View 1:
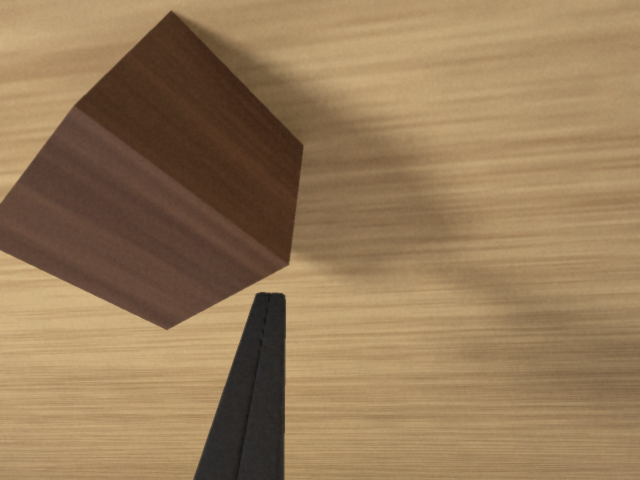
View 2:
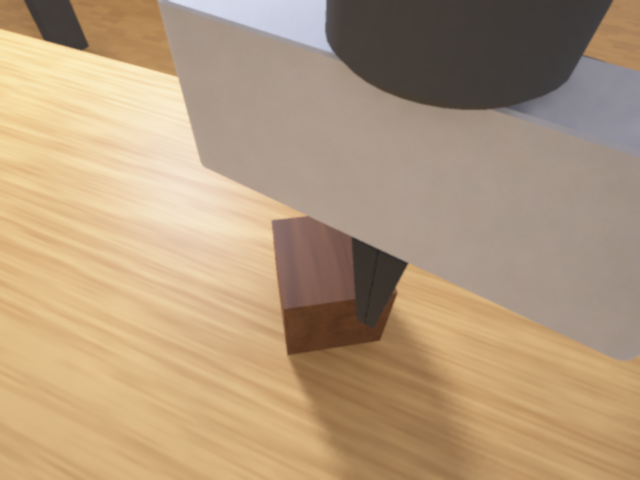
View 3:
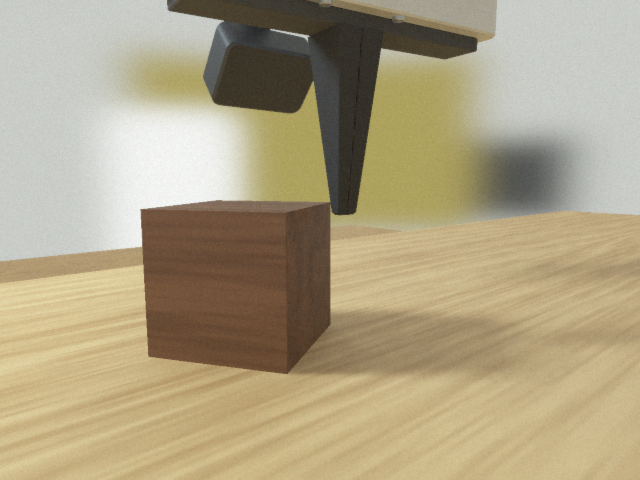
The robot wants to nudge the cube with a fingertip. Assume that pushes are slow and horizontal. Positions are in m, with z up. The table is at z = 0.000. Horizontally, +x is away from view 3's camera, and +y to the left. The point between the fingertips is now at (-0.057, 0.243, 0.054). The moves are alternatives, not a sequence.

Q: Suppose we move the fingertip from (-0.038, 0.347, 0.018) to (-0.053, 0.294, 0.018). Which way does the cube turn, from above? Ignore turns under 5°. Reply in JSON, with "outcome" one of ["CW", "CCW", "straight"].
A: {"outcome": "straight"}

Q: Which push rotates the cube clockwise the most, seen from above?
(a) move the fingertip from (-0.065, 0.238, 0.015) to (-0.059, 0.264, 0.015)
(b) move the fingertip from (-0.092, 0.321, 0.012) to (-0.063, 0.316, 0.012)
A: (b)

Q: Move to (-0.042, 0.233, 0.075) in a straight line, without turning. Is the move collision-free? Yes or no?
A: Yes

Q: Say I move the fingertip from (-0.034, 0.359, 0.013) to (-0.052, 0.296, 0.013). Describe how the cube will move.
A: It slides along with almost no turn.

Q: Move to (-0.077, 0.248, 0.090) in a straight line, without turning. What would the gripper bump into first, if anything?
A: Nothing

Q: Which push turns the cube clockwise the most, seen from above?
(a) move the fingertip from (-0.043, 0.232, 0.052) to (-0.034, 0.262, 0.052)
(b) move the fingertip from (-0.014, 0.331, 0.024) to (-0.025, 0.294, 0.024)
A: (b)
